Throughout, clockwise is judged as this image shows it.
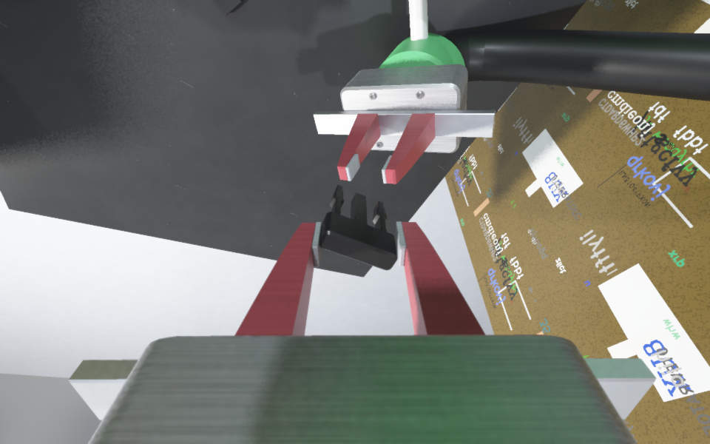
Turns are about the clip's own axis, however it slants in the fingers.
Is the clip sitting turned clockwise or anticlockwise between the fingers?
Clockwise
